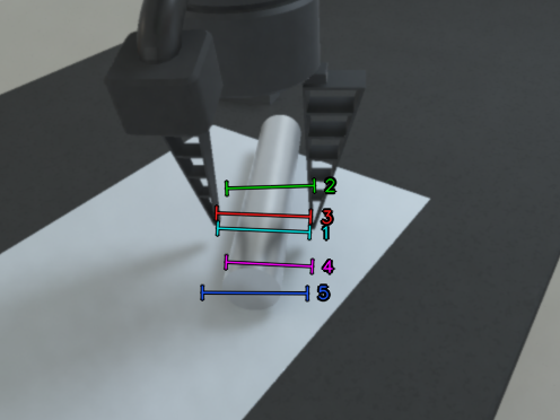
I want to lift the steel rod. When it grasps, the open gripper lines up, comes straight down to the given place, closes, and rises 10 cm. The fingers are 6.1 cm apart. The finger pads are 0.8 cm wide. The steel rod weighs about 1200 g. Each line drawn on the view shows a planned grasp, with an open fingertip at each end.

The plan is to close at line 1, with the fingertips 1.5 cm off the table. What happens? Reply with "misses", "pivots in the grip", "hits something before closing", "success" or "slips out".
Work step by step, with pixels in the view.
Open fingertips: (217, 228) and (309, 232)
Way in: clear.
The fingers overlap it by 1.8 cm from their tips.
Width at the pads: 3.3 cm
Once gripped, the pads press on it head-on.
Weight: about 1200 g
Center of mass: (269, 196), 3.6 cm horizontally from the middle of where it's gripped
That's more twist than the pads can resist.
Answer: pivots in the grip
